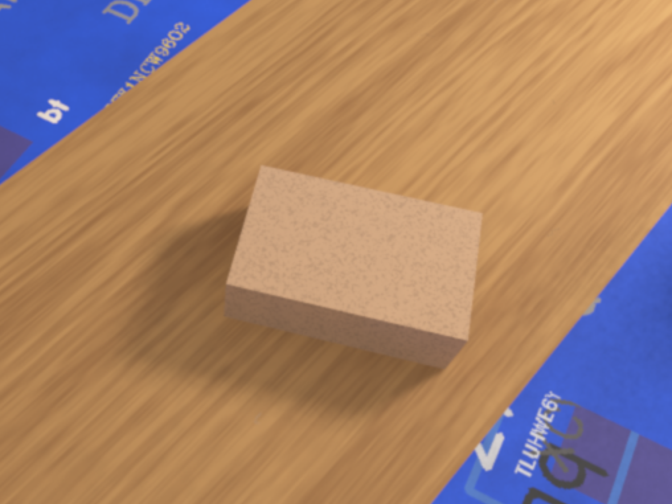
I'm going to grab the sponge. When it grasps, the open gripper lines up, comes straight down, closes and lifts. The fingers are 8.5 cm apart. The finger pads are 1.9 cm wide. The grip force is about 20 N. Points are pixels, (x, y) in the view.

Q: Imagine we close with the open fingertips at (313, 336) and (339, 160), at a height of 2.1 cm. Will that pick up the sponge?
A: Yes
